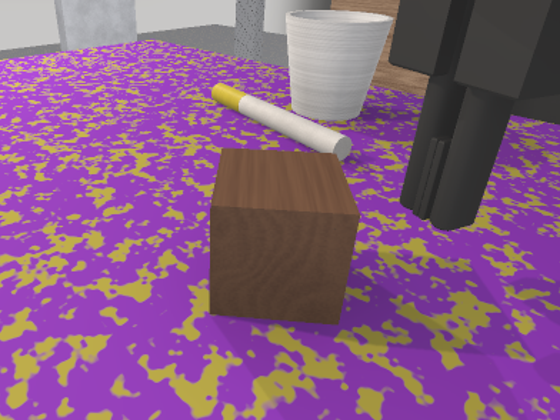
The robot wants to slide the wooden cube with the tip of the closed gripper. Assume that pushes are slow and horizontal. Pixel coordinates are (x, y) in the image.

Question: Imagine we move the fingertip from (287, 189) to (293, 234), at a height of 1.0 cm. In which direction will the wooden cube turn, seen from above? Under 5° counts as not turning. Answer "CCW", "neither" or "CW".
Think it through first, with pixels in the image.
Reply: In the image, it goes mostly down.
The center of mass is at (275, 229). Projected to the push's height, it's at (273, 255).
The push's line passes right of the center of mass.
Pushing down, right of the center of mass, turns it clockwise.
Answer: CW
